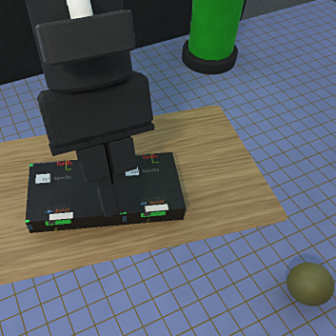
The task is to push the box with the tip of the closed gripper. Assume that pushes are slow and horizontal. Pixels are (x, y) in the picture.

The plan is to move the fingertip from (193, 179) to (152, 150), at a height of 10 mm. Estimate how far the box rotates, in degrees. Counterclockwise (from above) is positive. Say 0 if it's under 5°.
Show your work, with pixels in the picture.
In the picture, it goes mostly left.
The center of mass is at (104, 190).
The push's line passes above the center of mass.
Pushing left, above the center of mass, turns it counterclockwise.
Answer: 26
